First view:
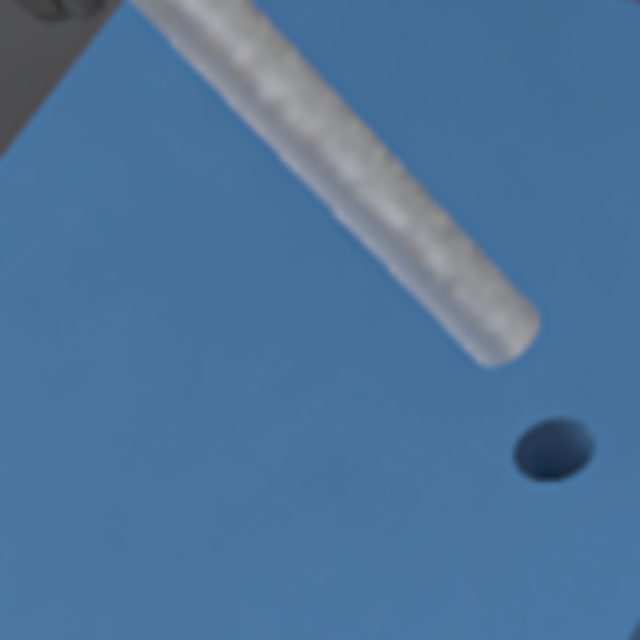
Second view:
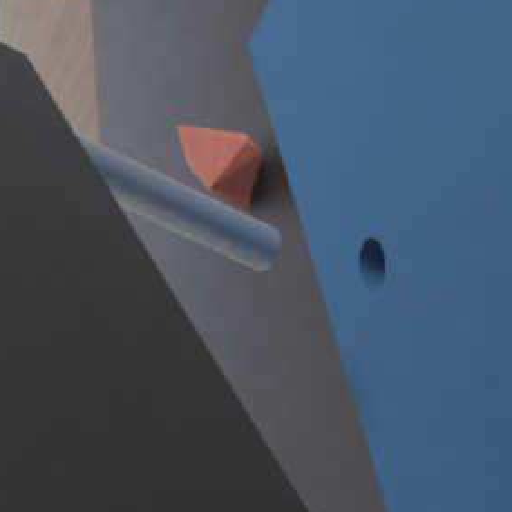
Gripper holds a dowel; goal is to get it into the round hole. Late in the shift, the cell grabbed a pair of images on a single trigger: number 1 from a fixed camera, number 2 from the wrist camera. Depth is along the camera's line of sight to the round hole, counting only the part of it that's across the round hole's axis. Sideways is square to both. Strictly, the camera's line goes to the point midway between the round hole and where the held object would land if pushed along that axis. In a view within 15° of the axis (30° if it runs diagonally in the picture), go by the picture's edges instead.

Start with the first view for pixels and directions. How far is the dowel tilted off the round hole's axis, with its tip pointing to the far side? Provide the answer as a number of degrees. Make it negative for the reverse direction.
-10
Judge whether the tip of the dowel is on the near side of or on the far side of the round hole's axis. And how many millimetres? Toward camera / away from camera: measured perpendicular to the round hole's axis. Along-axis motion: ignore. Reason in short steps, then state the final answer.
The first view: tip at (506, 335), round hole at (554, 449)
The second view: tip at (265, 248), round hole at (372, 263)
Let g be the gap along the axis, d the offset away from the first view's camera, and s the offset to the right in the first view
s ≈ -0.3 mm
In the first view it looks 7.0 mm out along the axis: 0.66 g + 0.75 d = 7.0
In the second view it looks 9.4 mm out along the axis: 0.88 g - 0.46 d + 0.1 s = 9.4
Solving: g = 10.7 mm, d = -0.1 mm
Answer: Near side, 0.1 mm
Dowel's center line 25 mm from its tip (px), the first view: (225, 36)
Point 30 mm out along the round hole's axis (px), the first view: (420, 90)
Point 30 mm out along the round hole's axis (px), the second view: (69, 229)
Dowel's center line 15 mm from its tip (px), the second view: (136, 187)
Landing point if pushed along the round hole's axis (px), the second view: (371, 260)
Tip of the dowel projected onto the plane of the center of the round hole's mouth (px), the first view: (550, 452)
